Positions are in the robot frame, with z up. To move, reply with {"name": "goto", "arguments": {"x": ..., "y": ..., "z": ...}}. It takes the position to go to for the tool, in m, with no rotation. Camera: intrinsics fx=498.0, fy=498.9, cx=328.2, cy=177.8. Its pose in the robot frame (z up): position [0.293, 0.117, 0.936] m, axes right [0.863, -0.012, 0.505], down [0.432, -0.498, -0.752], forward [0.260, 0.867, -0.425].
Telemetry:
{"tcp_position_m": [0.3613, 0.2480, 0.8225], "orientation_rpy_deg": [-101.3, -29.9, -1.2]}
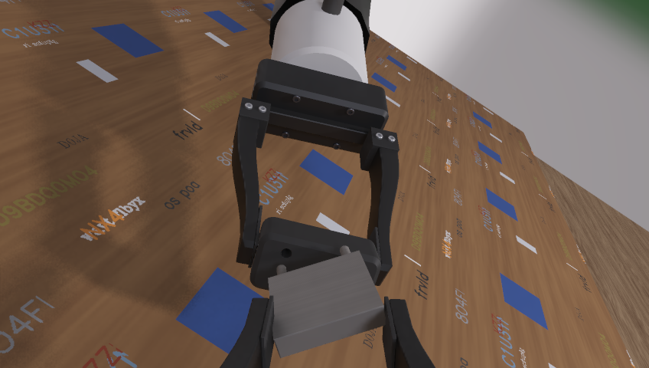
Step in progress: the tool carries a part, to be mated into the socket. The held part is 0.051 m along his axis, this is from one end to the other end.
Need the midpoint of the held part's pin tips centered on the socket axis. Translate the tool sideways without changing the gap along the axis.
{"name": "goto", "arguments": {"x": 0.3645, "y": 0.2476, "z": 0.8213}}
